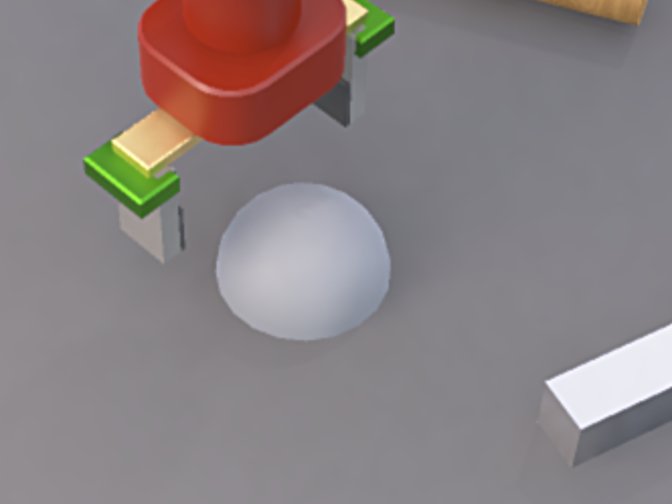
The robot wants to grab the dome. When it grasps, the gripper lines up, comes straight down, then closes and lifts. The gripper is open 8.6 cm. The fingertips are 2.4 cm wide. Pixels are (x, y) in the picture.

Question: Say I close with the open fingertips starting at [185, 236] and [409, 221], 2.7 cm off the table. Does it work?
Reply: No
